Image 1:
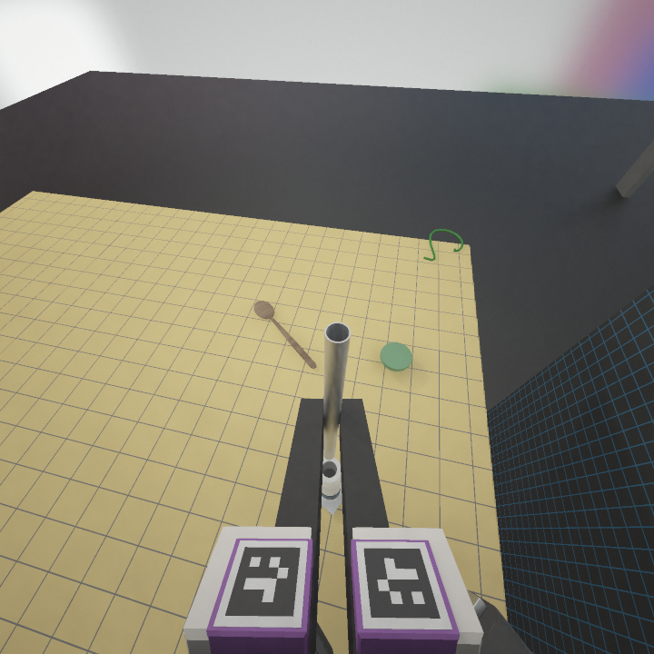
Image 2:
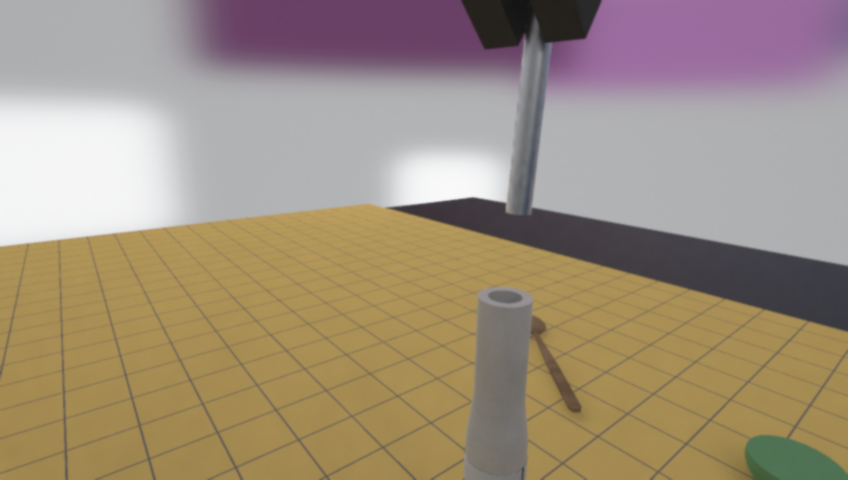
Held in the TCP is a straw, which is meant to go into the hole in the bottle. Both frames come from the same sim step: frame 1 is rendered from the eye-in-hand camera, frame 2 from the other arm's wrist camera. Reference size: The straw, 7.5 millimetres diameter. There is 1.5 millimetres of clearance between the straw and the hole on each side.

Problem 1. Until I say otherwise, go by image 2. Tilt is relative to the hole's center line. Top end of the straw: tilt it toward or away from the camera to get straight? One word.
toward
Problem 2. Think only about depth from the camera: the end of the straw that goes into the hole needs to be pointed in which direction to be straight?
Away from the camera
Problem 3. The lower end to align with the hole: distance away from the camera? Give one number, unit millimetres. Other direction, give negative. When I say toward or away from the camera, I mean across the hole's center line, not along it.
-4
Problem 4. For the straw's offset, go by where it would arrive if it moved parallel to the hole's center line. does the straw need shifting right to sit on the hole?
no
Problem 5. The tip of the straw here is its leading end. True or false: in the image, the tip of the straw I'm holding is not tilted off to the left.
False
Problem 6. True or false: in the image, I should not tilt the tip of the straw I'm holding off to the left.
True
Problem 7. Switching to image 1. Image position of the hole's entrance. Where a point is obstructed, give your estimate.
(329, 469)
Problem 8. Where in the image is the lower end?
(329, 453)
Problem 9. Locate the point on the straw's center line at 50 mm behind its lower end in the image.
(331, 426)
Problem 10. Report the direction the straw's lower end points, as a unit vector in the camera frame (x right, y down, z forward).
[-0.01, 0.62, 0.79]
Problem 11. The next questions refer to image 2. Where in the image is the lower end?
(518, 212)
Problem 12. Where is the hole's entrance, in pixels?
(505, 296)
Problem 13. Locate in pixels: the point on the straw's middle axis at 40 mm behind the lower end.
(534, 70)
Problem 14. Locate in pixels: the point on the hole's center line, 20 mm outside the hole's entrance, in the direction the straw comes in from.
(509, 232)
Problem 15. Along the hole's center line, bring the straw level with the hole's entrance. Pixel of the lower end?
(513, 292)
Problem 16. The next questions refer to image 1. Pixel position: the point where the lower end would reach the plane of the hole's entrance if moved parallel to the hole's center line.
(329, 461)
